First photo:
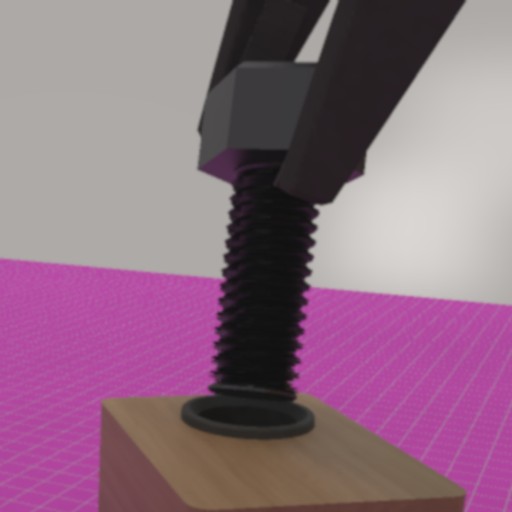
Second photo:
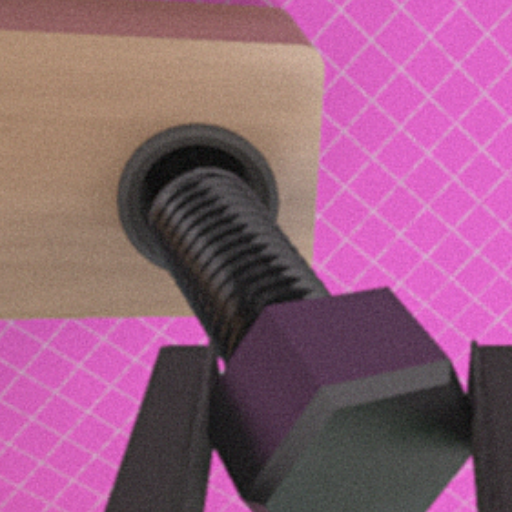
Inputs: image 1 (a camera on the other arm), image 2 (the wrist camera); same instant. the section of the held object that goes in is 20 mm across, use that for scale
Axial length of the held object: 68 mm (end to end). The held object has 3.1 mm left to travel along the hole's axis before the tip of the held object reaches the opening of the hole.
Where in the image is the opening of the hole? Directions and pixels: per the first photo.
(247, 410)
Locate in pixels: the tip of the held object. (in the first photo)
(251, 396)
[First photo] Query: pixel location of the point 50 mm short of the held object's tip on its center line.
(279, 168)
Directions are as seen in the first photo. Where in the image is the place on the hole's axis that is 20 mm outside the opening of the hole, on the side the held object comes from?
(254, 318)
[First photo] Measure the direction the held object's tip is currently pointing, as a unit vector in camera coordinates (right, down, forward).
[-0.12, 0.99, -0.02]
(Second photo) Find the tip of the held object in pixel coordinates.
(200, 215)
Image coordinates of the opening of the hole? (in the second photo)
(199, 205)
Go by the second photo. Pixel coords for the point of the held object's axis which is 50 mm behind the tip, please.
(319, 389)
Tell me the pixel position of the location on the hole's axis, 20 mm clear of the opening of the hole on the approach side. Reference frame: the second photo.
(206, 249)
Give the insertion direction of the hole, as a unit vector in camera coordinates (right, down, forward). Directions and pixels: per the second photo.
[-0.22, -0.47, 0.86]
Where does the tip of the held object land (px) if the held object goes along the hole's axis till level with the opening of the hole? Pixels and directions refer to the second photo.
(199, 209)
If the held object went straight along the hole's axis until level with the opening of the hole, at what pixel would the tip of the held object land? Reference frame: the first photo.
(250, 410)
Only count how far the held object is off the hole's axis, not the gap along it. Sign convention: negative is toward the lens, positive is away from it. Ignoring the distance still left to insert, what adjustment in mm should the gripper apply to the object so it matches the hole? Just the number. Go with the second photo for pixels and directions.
-1
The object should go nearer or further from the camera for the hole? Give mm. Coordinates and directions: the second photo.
Nearer, 1 mm.
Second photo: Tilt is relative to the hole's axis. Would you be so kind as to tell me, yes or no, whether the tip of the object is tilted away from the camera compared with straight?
No
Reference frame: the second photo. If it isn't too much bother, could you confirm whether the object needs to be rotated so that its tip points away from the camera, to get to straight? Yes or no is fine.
Yes
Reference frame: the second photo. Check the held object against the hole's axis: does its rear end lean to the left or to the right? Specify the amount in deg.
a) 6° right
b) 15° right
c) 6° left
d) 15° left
b
